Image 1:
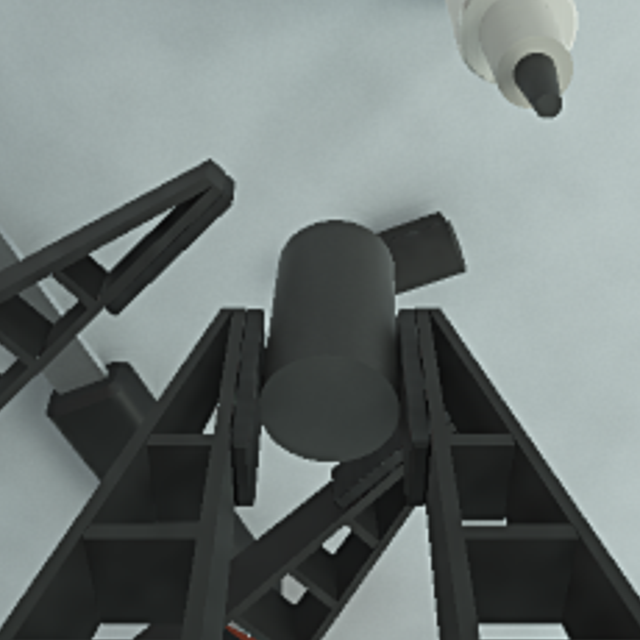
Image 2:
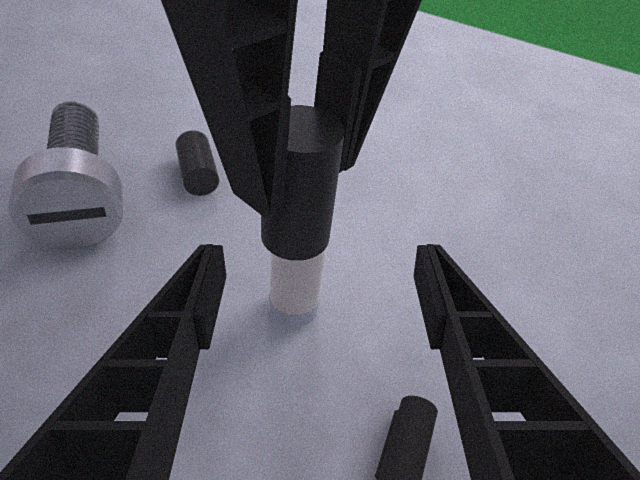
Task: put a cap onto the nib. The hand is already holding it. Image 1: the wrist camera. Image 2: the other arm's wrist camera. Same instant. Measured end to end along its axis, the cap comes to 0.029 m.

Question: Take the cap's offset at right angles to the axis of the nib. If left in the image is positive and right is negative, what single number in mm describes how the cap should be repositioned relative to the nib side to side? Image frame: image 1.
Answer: -30.5 mm
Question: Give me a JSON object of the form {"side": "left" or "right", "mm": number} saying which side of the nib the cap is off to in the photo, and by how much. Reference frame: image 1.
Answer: {"side": "left", "mm": 30.5}
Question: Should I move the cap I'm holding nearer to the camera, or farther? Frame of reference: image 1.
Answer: I should move it nearer.
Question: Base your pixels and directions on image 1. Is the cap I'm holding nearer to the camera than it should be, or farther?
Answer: It's farther than it should be.
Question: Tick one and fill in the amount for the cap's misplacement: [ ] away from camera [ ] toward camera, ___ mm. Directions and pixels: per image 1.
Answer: Away from camera, 16.2 mm
